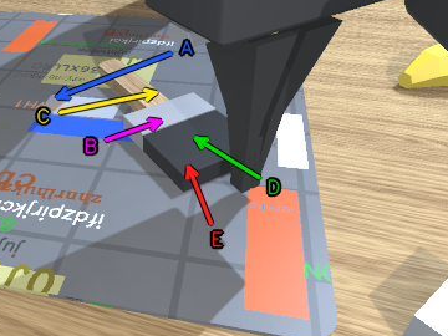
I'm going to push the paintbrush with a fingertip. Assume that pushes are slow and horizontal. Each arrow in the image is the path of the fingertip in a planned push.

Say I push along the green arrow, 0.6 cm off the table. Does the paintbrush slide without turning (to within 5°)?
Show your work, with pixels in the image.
The push goes from (258, 177) to (196, 138).
In the image, it goes mostly left.
The center of mass is at (167, 118).
The push's line passes through the center of mass.
Pushing left, through the center of mass, slides it with almost no turn.
Answer: Yes
